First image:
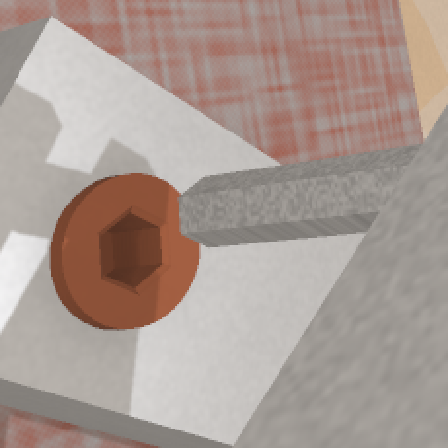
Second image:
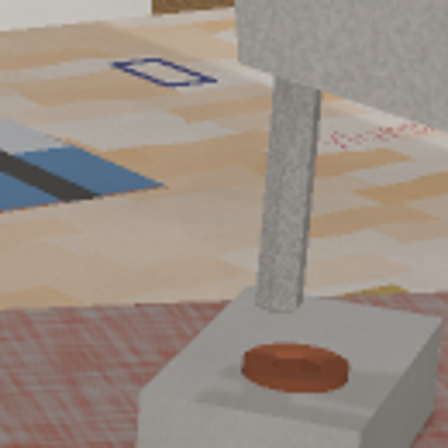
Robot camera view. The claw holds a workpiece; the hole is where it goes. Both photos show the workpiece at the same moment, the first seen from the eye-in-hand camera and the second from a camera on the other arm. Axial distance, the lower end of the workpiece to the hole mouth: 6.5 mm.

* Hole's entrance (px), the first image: [136, 249]
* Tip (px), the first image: [202, 212]
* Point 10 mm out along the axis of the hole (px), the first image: [219, 240]
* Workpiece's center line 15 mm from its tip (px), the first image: [341, 195]
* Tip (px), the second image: [278, 306]
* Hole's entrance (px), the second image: [296, 361]
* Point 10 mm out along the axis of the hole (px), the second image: [303, 283]
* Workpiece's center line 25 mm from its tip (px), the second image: [296, 103]
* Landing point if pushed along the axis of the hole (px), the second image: [274, 357]
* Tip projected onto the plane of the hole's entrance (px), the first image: [150, 219]
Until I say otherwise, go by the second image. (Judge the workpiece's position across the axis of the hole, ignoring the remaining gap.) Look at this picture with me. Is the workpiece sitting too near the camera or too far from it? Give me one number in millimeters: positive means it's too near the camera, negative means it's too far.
-0.8 mm
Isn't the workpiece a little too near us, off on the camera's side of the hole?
No
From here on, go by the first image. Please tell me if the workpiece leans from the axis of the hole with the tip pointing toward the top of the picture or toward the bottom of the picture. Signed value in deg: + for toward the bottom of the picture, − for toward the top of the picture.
0
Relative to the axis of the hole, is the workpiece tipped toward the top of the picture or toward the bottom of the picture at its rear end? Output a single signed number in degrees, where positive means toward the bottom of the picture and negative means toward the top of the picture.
0
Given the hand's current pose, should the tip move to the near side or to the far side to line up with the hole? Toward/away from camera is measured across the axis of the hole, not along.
Near side
